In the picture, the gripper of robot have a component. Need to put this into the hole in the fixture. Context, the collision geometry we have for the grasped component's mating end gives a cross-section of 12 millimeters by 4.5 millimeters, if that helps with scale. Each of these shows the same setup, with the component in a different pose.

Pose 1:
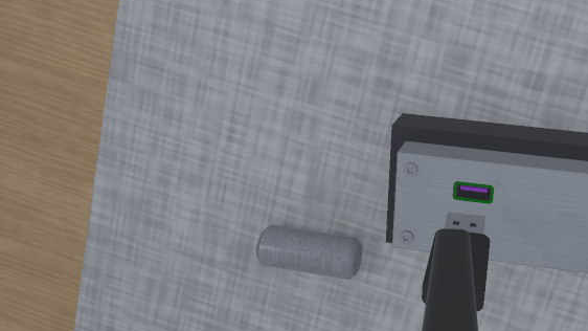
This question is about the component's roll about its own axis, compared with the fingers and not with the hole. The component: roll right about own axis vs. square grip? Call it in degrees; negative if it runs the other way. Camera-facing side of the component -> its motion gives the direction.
0

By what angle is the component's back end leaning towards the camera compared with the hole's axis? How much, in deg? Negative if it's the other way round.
-10

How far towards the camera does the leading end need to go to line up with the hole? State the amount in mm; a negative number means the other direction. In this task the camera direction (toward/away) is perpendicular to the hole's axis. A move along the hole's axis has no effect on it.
0

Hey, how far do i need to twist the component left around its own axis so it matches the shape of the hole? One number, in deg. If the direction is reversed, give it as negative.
0

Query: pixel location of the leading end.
[466, 219]

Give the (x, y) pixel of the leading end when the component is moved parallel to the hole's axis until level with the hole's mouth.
[473, 192]

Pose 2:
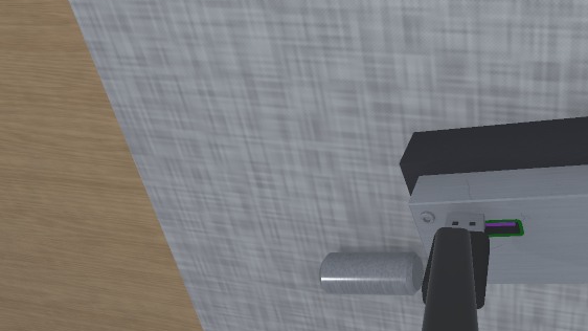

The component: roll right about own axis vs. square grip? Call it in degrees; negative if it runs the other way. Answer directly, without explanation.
-6

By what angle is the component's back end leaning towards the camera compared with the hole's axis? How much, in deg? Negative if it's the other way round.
10

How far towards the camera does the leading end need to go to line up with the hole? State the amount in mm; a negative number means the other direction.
-1

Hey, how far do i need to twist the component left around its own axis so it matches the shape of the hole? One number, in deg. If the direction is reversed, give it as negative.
9

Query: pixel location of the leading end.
[466, 219]

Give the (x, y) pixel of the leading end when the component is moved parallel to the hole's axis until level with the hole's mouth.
[466, 217]

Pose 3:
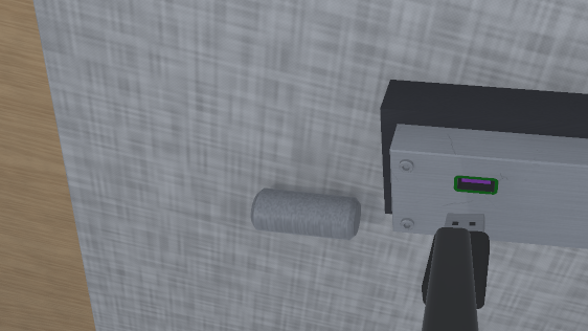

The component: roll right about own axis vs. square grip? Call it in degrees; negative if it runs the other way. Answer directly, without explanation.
-7

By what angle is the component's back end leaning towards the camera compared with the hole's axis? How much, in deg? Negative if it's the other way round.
10

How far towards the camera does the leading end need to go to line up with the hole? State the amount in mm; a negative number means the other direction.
5

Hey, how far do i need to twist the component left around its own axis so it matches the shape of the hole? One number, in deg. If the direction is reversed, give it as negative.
-7

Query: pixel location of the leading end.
[466, 219]

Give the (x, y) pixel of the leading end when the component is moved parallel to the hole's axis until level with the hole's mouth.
[468, 194]

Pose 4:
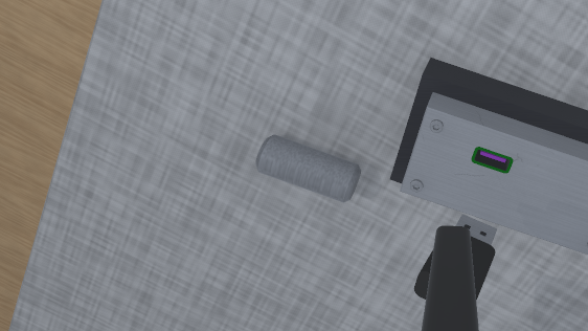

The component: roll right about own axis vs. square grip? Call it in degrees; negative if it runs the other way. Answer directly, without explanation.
13

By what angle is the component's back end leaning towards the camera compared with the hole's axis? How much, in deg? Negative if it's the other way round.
3

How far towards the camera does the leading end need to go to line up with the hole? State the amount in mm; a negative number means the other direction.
7

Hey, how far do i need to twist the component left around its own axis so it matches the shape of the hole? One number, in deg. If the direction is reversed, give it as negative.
-2

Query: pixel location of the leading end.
[477, 226]

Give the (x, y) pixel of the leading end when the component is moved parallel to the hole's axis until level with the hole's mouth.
[484, 176]

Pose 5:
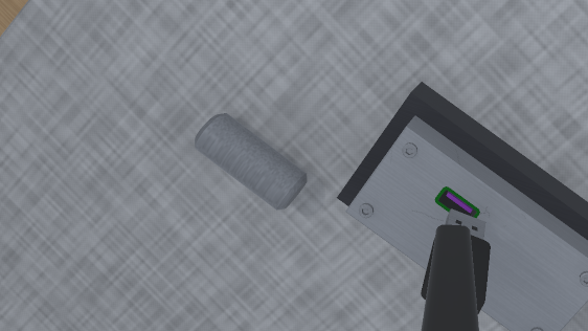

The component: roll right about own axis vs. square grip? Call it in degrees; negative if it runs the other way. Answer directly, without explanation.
17

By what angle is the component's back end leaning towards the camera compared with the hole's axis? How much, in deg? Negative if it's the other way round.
-9

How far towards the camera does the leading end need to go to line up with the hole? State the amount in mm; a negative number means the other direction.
2

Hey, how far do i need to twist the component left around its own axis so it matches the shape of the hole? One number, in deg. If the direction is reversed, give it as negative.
-14

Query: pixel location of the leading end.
[466, 220]

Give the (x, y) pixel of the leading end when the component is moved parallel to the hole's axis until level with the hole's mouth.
[467, 215]

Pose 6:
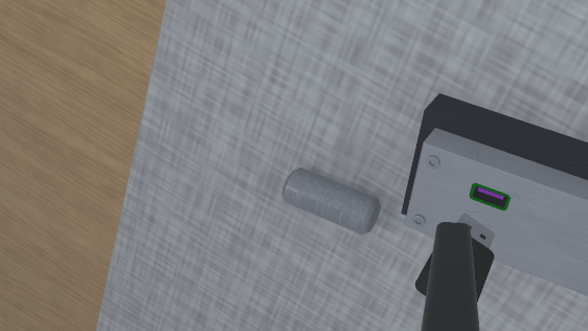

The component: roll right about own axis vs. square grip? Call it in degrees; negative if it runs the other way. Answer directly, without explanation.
26

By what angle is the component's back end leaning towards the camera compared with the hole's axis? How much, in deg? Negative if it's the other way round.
2

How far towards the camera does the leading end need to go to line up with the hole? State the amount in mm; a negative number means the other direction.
-3

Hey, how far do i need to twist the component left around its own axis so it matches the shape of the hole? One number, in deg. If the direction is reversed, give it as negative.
16

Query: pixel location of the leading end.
[476, 227]

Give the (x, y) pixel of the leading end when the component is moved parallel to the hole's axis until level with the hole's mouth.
[493, 190]

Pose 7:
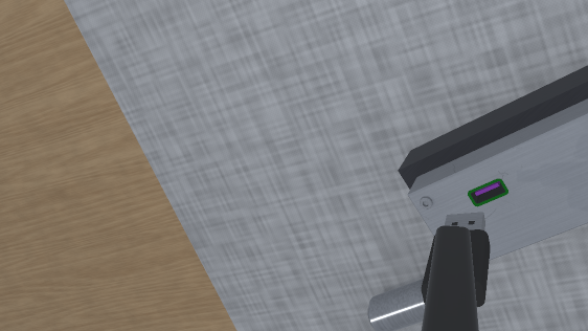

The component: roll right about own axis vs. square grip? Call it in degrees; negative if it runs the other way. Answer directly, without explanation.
-13

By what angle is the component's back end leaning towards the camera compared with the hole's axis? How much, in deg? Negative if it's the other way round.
-1

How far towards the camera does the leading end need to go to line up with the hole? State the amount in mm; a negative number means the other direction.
-4

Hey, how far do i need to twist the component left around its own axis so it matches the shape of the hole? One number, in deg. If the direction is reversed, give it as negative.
21

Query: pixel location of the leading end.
[466, 218]

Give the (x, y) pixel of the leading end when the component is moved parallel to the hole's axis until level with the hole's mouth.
[478, 180]

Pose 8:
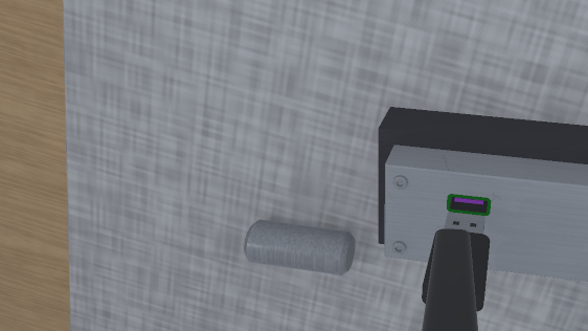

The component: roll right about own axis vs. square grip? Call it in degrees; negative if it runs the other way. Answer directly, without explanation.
0

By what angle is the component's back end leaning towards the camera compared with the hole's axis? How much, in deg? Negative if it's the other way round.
0

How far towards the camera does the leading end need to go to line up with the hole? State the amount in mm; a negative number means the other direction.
0

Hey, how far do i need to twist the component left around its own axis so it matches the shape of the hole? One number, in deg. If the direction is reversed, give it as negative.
0

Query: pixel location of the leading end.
[466, 219]

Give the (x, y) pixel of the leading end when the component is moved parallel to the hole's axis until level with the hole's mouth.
[468, 204]
